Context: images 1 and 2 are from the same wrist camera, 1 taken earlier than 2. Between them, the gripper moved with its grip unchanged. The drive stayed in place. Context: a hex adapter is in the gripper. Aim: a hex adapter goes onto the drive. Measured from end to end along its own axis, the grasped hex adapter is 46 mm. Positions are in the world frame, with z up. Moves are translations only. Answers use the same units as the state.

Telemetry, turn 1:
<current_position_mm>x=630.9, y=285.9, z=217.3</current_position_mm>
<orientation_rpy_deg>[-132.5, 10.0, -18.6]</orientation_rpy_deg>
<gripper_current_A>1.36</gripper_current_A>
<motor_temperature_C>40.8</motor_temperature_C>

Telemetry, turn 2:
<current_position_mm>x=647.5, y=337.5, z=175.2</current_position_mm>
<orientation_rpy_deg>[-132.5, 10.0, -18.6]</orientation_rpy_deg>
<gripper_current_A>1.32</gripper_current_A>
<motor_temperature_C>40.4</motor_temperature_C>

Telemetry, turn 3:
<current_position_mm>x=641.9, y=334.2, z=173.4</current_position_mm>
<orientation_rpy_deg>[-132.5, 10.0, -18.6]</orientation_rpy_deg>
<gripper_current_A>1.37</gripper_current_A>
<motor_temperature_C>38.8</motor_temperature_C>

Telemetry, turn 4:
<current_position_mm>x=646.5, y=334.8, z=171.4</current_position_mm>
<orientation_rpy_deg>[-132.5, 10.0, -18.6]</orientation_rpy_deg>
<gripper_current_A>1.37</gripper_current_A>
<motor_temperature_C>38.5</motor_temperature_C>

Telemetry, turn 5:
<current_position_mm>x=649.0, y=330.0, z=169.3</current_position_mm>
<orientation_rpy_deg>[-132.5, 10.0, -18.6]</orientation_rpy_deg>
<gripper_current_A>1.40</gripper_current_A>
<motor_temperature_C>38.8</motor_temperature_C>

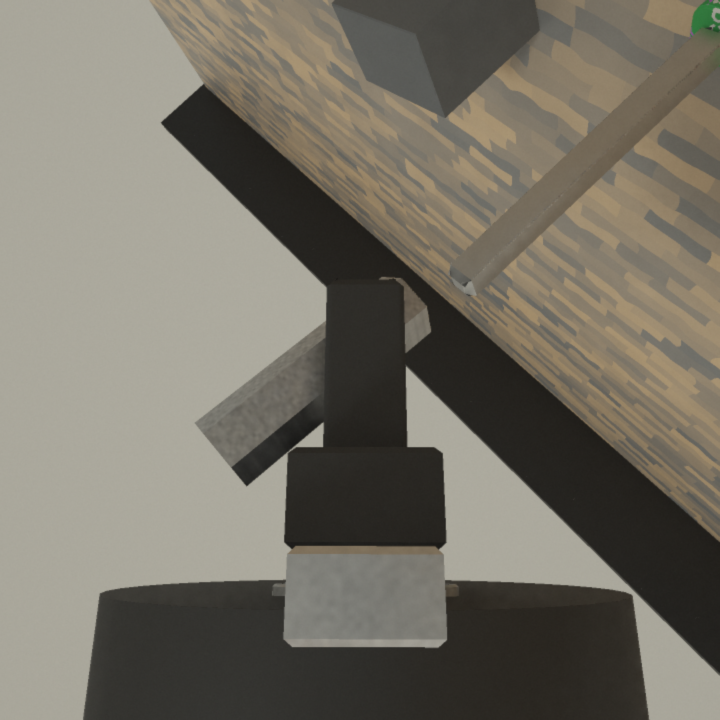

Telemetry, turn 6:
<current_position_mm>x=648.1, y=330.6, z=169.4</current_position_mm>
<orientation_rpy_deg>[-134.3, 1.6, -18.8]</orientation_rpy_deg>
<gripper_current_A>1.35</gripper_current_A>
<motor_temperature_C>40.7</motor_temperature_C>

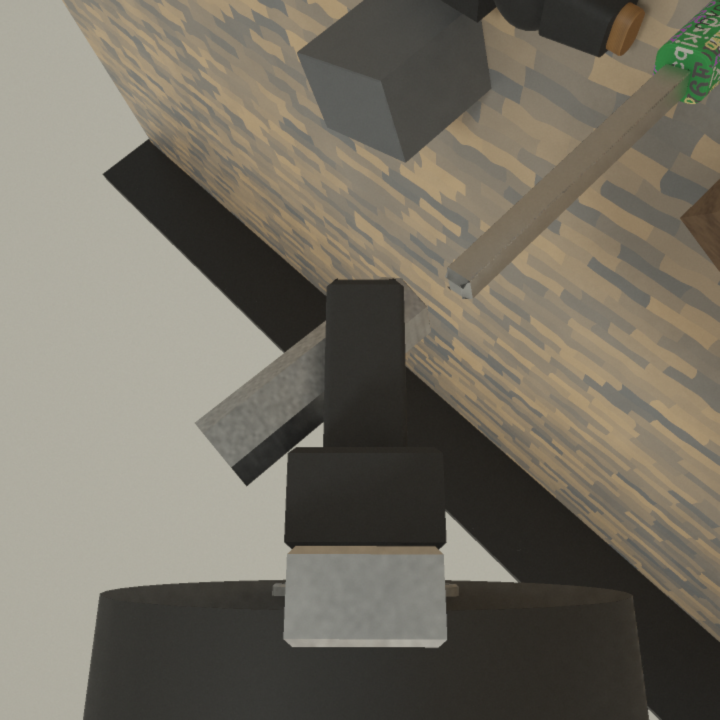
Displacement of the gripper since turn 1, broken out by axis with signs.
x=17.2, y=44.7, z=-47.9
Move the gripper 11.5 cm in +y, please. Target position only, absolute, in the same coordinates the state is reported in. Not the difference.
x=648.1, y=445.6, z=169.4
